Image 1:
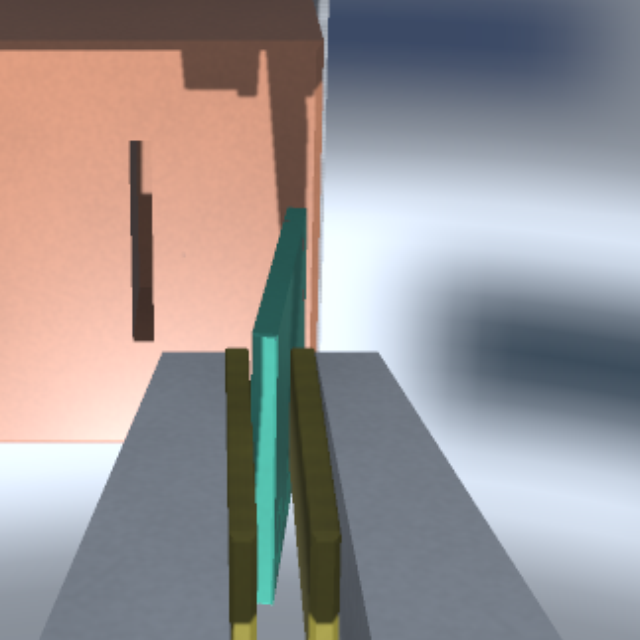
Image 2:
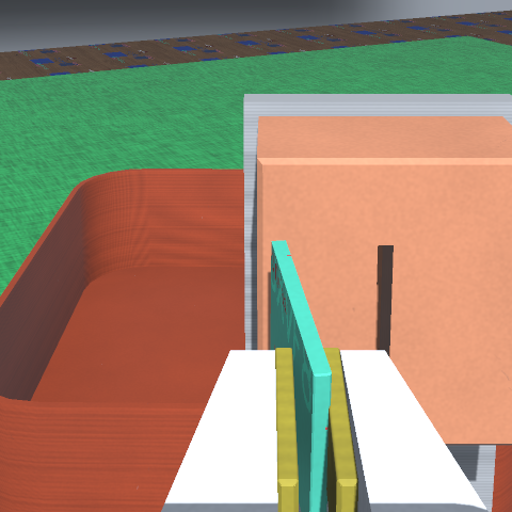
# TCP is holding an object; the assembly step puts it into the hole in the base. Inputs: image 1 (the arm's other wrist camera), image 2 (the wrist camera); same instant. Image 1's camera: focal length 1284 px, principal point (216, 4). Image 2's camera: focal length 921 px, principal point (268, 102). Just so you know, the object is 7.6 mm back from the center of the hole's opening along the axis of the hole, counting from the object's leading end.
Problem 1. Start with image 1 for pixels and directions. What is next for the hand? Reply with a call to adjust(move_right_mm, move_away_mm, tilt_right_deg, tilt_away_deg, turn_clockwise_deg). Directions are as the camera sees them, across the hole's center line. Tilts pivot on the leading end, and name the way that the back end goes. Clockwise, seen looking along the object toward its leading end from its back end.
adjust(-16.7, -4.7, 8, 6, 0)
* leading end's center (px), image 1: (295, 315)
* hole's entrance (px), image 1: (141, 243)
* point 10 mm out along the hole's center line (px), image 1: (136, 286)
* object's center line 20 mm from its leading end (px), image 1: (276, 403)
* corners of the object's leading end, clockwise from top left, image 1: (287, 206), (307, 207), (303, 421), (283, 419)
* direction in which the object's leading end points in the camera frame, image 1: [0.15, -0.17, 0.98]
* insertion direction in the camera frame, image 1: [0.00, -0.27, 0.96]
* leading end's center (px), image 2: (277, 312)
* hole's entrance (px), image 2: (383, 317)
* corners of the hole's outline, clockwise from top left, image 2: (377, 245), (393, 245), (388, 387), (373, 387)
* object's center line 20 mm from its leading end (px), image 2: (301, 397)
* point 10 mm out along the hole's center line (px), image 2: (391, 349)
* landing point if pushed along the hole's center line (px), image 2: (277, 290)
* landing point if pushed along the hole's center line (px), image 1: (291, 281)
